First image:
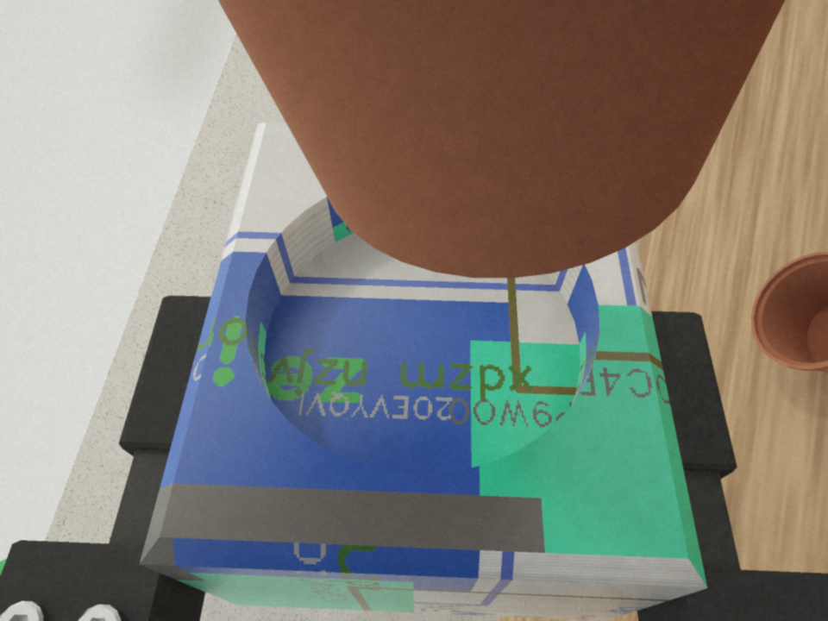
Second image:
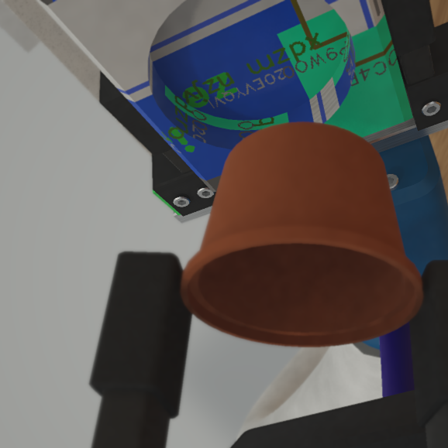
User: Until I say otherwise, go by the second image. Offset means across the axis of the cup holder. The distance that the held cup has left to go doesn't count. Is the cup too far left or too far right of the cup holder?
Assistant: right
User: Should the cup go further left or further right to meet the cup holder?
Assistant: left
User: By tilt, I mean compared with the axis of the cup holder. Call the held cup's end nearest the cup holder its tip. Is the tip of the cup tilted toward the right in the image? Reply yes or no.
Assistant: yes
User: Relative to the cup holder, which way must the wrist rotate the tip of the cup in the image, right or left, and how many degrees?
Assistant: Left, 9 degrees
